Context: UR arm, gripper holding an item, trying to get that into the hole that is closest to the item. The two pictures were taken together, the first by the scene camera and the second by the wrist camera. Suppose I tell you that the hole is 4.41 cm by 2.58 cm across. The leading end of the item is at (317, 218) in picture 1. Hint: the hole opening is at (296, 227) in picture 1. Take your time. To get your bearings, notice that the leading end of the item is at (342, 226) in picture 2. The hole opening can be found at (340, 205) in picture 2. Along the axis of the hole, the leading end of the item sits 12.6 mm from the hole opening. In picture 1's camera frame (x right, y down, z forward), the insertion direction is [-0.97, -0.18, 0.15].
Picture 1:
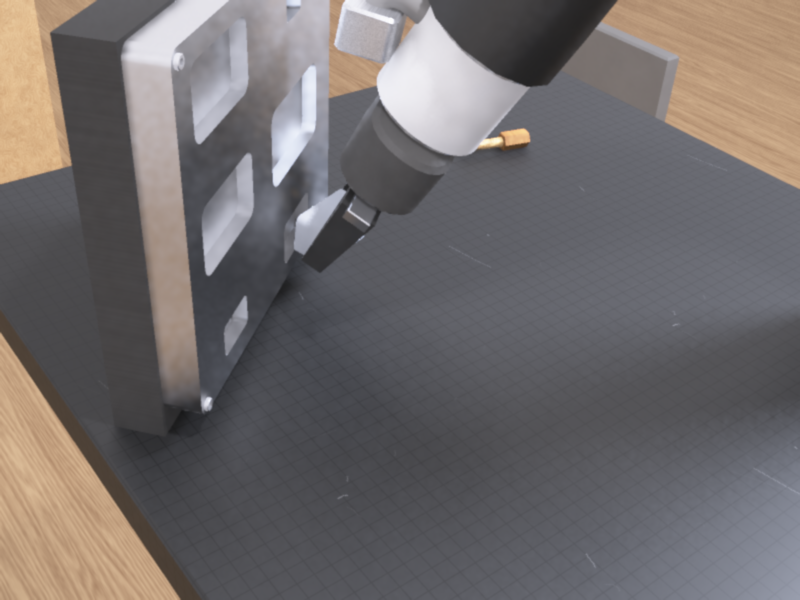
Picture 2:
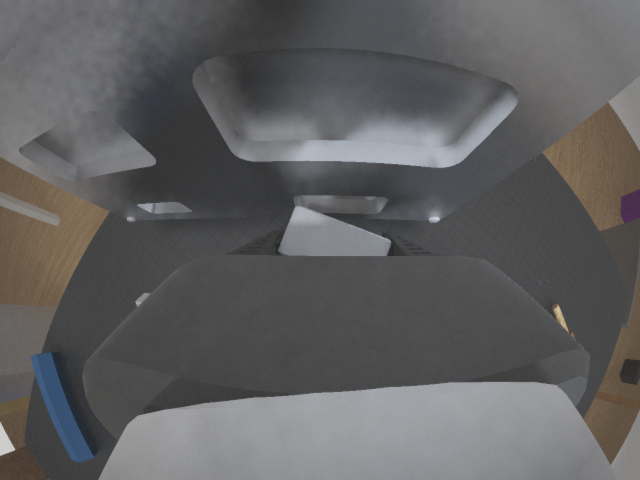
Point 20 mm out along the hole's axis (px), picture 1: (329, 232)
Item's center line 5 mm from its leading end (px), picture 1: (324, 222)
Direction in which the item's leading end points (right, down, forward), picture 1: [-0.82, -0.46, 0.35]
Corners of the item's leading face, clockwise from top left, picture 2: (296, 204), (392, 240), (380, 244), (302, 215)
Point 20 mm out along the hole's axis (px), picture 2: (340, 245)
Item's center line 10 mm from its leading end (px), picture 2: (334, 247)
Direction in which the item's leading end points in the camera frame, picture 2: [0.36, -0.93, 0.06]
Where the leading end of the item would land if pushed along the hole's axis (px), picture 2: (342, 199)
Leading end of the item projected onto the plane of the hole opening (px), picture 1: (296, 215)

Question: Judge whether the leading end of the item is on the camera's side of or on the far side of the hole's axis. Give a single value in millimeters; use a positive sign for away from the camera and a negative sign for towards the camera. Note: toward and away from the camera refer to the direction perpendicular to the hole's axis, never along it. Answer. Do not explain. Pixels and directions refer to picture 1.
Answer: -3.9

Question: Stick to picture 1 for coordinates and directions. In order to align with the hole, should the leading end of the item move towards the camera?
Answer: No

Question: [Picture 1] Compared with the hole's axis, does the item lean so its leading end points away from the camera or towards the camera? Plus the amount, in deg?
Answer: Away, 13.7°

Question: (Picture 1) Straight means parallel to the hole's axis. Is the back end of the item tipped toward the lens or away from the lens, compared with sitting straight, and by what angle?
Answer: Toward the lens, 13.7°
